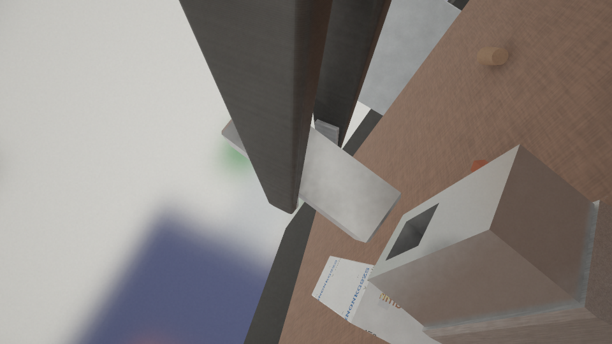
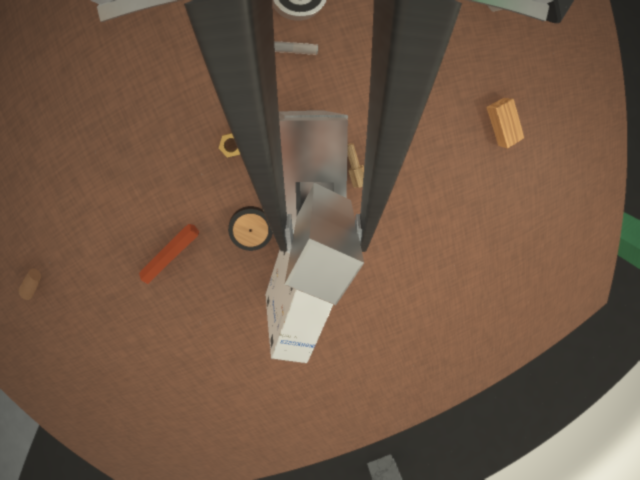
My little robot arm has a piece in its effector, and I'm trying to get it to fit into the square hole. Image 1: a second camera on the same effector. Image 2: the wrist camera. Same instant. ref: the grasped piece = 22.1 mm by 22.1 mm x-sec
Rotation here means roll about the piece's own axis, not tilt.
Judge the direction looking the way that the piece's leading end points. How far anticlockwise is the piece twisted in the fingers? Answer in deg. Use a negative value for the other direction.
-27

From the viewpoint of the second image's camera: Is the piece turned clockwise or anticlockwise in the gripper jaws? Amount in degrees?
clockwise, 27 deg

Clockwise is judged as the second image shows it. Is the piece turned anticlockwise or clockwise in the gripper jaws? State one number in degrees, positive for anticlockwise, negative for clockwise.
-27
